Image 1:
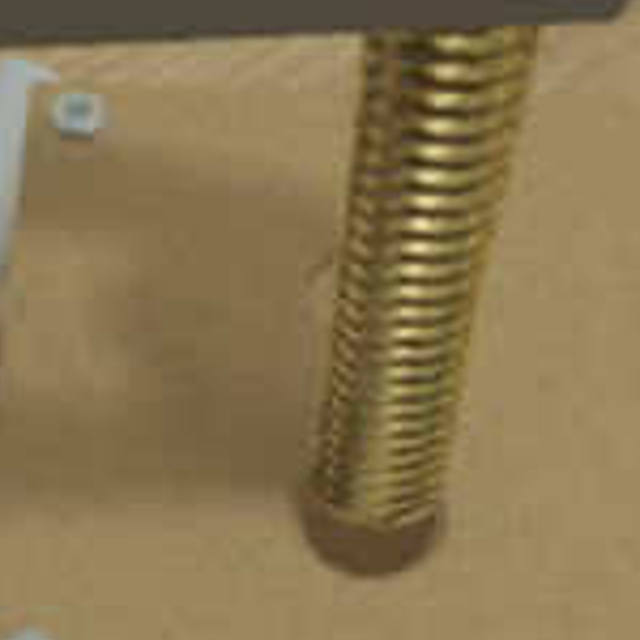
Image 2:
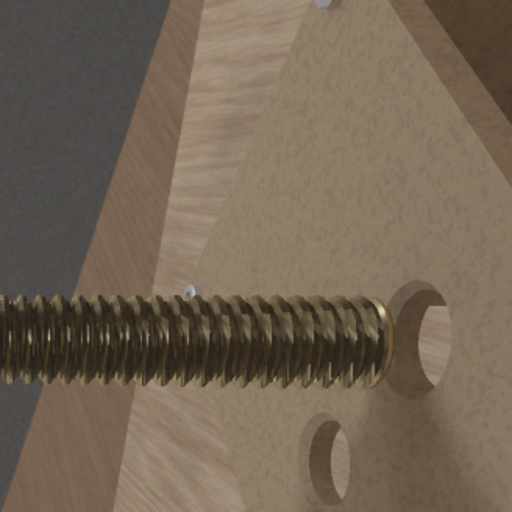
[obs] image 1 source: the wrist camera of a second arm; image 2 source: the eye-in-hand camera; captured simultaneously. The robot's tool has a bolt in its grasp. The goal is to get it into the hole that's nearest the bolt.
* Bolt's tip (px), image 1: [377, 477]
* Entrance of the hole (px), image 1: [369, 512]
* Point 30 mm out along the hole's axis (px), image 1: [392, 301]
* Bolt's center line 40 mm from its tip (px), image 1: [433, 144]
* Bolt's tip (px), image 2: [371, 343]
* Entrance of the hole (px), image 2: [412, 339]
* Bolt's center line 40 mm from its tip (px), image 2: [32, 339]
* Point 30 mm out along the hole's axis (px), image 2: [153, 337]
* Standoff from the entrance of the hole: 4.0 mm
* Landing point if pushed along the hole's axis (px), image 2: [406, 343]
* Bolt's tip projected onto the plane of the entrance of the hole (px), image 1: [374, 501]
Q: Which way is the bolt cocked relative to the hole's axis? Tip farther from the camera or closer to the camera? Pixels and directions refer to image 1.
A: Closer
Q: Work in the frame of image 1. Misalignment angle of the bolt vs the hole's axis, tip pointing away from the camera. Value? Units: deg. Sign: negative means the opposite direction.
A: -2
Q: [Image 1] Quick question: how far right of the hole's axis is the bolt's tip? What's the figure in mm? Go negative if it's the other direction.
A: 0.4
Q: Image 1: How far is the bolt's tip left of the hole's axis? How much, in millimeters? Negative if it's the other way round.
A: -0.4
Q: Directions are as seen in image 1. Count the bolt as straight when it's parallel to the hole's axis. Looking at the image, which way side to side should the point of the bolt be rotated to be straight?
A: Right
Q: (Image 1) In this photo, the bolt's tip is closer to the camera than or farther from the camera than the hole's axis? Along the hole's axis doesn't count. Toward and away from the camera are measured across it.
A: Farther
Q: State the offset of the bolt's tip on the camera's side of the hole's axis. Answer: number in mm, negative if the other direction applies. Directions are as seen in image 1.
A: -1.3
